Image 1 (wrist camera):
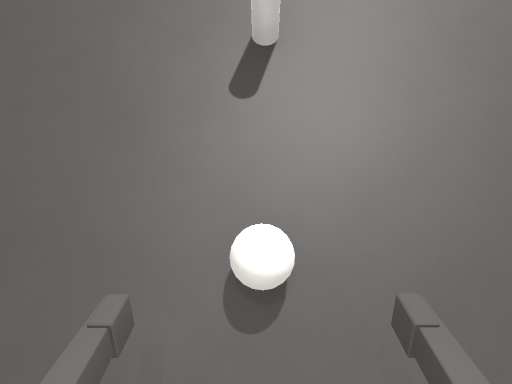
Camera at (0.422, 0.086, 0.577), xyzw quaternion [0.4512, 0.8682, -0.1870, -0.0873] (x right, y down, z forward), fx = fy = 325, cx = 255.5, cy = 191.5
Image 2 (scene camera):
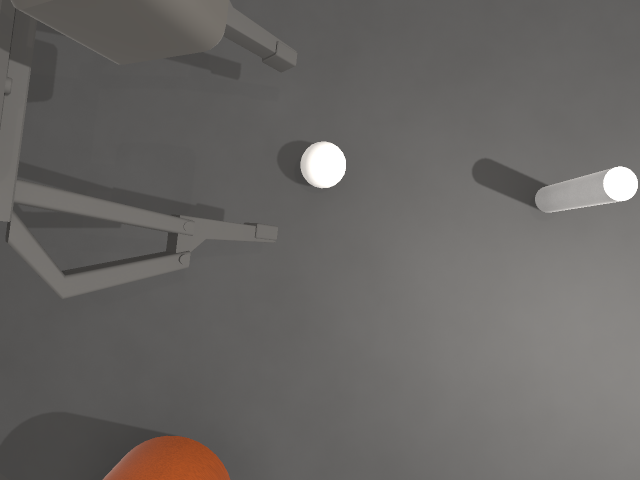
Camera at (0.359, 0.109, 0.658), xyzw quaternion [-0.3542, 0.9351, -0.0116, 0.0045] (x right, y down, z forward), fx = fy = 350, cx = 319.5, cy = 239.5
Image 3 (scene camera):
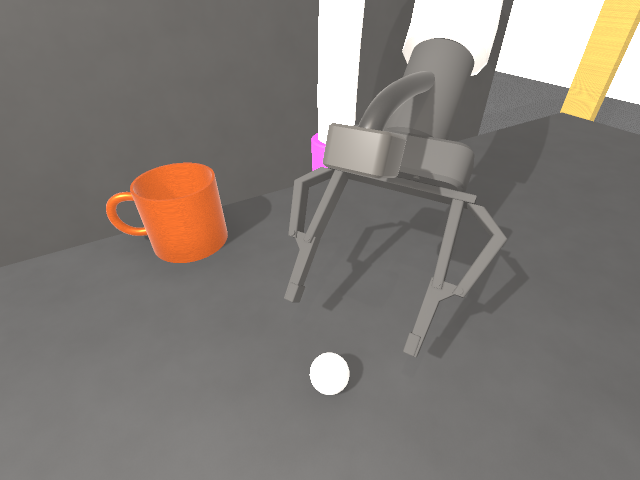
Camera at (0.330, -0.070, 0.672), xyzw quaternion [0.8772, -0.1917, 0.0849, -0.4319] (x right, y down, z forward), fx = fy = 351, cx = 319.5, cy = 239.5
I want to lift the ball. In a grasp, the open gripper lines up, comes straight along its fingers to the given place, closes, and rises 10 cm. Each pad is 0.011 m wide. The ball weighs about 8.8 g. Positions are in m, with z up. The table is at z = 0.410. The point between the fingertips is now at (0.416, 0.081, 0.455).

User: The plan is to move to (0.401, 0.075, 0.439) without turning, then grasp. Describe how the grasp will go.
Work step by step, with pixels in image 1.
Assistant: Open fingertips: (161, 275) and (381, 274)
Their height above the table: 0.029 m
Way in: clear.
Between the pads: nothing. They close 0.002 m short of it.
Answer: The fingers miss it, and close on air.
